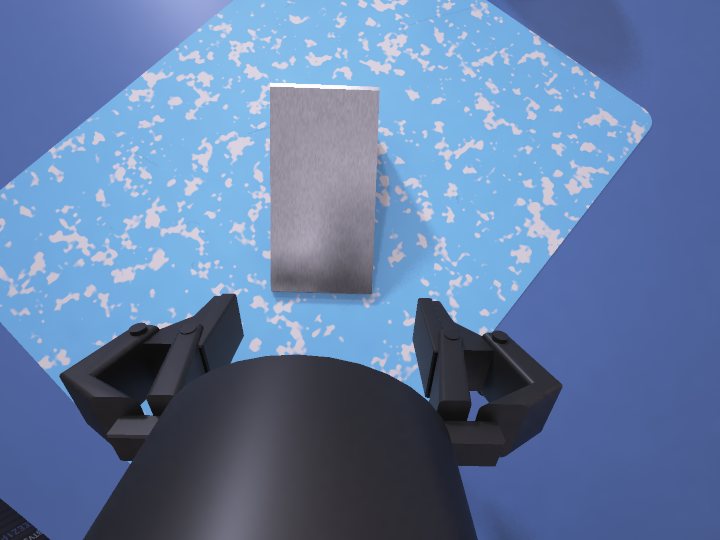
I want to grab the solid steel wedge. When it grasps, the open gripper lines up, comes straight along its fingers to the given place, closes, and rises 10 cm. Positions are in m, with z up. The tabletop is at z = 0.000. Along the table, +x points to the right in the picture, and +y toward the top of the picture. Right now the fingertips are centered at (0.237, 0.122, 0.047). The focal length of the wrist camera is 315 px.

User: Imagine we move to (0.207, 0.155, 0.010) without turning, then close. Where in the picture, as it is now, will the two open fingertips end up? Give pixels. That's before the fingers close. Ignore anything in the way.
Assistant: (211, 254) and (341, 258)

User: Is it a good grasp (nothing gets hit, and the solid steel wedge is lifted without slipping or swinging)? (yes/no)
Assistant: no

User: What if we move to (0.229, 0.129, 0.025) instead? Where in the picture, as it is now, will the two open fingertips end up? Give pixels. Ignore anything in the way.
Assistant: (241, 303) and (387, 306)

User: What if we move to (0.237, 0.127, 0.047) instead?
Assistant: (241, 303) and (414, 307)

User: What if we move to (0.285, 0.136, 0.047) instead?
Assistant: (366, 279) and (534, 283)

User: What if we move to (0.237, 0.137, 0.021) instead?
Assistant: (261, 287) and (403, 291)

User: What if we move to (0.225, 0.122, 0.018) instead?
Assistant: (236, 319) and (378, 322)

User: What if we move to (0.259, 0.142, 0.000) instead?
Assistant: (314, 284) and (437, 287)

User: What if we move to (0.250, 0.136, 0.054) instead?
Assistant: (270, 277) and (451, 281)
